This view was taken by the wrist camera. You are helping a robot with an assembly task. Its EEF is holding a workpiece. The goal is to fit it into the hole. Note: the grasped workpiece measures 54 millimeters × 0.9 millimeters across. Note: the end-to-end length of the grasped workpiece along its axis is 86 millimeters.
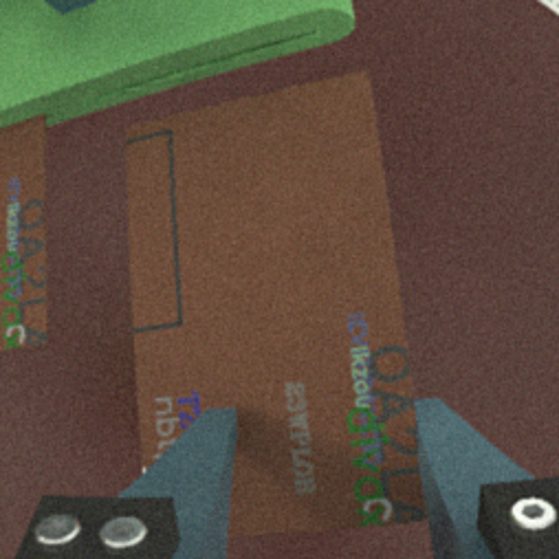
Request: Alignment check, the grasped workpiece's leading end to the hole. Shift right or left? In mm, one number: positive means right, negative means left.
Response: -9.7

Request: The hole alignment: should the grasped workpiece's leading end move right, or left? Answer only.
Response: Left

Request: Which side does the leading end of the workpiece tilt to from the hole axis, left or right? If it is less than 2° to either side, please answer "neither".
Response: neither

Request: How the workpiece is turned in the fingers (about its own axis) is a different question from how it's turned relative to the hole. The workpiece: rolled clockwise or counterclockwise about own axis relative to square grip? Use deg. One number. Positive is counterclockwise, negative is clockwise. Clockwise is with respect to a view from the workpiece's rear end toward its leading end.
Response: 16

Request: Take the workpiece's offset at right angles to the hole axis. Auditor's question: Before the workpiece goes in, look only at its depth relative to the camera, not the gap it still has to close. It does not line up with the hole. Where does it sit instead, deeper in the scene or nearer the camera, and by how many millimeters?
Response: Deeper in the scene, 2.4 mm

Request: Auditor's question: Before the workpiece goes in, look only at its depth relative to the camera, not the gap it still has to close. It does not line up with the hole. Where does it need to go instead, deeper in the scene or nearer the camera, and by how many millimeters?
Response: Nearer the camera, 2.4 mm

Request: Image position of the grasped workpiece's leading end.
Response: (241, 99)

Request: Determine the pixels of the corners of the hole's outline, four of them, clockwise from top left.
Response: (84, 101), (310, 33), (312, 36), (88, 103)

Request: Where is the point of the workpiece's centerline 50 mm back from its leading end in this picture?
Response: (261, 341)

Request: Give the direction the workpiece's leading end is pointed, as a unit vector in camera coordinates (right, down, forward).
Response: [-0.10, -0.95, 0.28]

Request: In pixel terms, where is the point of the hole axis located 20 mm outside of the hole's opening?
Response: (197, 158)

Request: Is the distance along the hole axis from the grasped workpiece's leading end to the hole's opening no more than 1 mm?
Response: No

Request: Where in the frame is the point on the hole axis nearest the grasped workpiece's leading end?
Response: (193, 98)

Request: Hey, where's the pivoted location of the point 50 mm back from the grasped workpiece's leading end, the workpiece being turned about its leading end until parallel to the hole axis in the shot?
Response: (265, 340)

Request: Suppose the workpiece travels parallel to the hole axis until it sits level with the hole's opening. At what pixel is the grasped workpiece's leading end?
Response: (238, 70)
